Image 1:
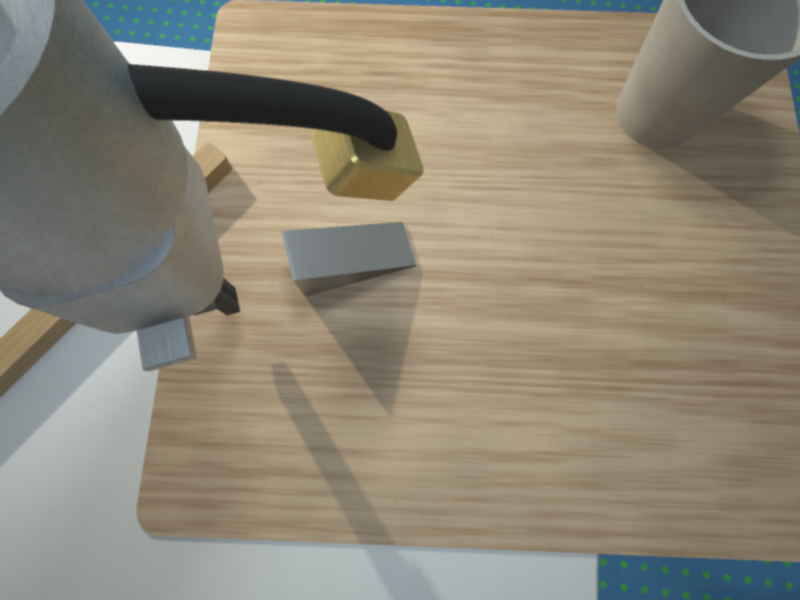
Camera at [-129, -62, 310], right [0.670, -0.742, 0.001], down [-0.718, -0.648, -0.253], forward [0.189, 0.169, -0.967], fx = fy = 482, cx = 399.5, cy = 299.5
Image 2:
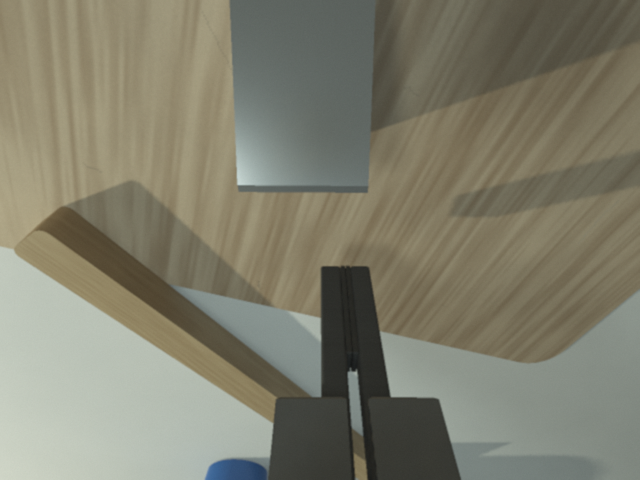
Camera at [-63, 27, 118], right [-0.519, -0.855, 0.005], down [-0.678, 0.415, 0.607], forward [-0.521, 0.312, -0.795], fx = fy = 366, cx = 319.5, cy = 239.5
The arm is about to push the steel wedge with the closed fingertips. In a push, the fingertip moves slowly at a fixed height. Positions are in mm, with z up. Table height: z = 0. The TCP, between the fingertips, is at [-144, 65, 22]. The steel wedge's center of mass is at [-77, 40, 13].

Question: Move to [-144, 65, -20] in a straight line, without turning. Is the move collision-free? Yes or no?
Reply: No
